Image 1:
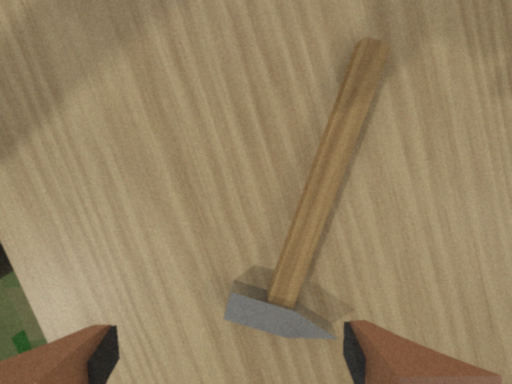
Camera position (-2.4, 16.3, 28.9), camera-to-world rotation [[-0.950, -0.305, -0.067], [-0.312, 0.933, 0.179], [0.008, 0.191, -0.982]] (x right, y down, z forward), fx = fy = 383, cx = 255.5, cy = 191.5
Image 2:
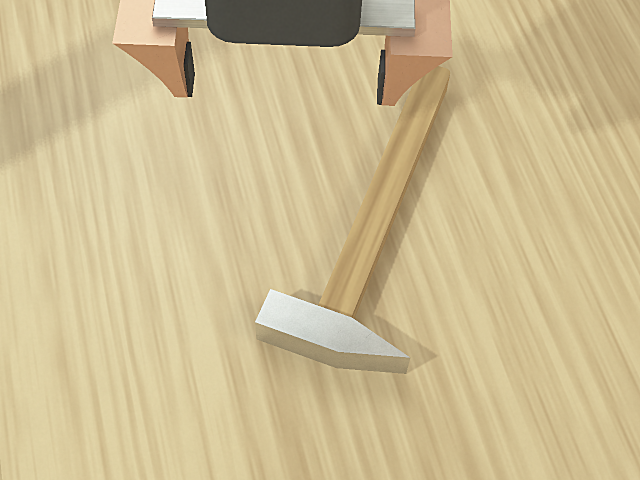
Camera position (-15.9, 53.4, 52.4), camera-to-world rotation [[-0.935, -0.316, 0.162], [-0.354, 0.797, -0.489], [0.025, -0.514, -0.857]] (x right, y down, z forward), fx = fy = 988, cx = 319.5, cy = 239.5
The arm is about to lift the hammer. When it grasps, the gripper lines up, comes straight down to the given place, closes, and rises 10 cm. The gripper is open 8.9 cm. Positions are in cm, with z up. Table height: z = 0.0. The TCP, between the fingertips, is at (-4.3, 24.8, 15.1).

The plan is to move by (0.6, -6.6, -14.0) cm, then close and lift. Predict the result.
A finger hits the hammer on the way in.

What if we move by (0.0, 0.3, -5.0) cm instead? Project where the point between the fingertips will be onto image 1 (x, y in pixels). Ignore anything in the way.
(234, 290)
